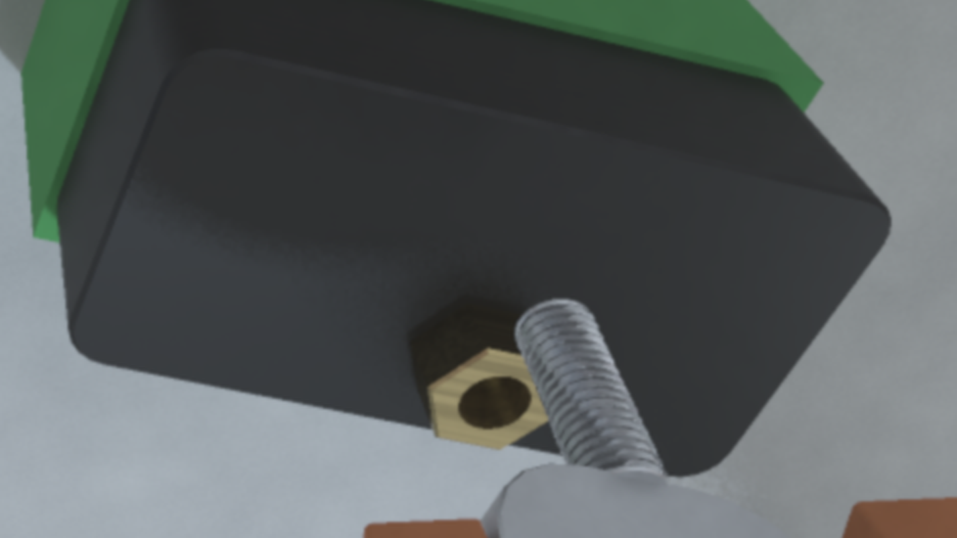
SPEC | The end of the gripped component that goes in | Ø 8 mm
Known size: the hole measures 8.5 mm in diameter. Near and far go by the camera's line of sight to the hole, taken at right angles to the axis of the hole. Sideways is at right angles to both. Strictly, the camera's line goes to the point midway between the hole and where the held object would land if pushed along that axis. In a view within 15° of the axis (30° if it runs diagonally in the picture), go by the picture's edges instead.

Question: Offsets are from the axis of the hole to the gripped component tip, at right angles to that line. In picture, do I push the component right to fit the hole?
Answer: No

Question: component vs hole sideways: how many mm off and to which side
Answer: 9.1 mm, right

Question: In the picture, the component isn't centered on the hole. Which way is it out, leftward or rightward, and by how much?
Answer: Rightward, 9.1 mm

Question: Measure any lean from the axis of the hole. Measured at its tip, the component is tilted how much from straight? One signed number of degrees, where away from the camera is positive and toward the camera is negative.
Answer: -2°

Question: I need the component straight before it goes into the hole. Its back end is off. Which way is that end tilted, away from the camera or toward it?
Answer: Away from the camera.

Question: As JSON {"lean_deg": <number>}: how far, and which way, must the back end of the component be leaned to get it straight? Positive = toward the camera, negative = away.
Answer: {"lean_deg": 2}

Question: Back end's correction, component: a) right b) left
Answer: a

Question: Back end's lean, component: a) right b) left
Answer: b

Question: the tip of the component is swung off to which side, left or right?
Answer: right

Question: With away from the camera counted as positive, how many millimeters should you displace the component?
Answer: 21.2 mm

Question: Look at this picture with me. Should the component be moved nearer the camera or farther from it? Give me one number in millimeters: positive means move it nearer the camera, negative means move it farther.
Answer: -21.2 mm
